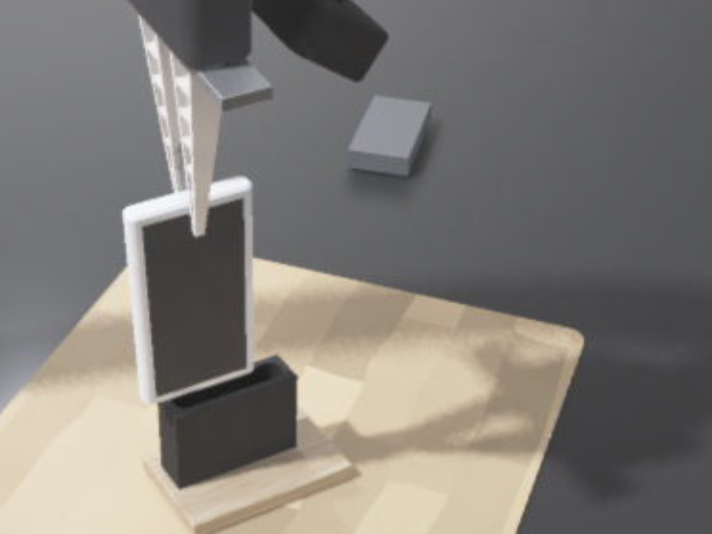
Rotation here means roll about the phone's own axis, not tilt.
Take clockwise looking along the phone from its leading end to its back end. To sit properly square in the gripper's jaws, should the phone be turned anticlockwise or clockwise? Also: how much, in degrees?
0.0 deg
